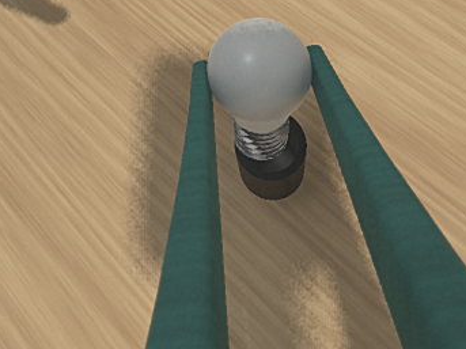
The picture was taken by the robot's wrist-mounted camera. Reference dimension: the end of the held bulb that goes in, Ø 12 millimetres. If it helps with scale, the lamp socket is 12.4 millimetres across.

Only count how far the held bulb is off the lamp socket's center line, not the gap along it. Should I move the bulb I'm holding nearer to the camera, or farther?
I should move it nearer.
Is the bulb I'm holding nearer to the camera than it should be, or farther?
It's farther than it should be.
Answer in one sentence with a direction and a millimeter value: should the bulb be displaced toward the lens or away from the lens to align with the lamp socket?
It should be displaced 0.7 mm toward the lens.
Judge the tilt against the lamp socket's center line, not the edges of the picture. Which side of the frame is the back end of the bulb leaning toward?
Right
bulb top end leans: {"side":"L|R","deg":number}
{"side":"R","deg":1.6}
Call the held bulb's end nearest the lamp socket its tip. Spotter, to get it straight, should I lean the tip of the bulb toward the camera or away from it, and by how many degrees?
Away from the camera, 10.7°
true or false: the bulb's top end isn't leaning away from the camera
false
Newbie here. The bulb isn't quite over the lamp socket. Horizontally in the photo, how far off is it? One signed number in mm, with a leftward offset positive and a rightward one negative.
+1.9 mm
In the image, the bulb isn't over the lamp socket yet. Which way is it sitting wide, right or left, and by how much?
Left, 1.9 mm
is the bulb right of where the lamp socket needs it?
no
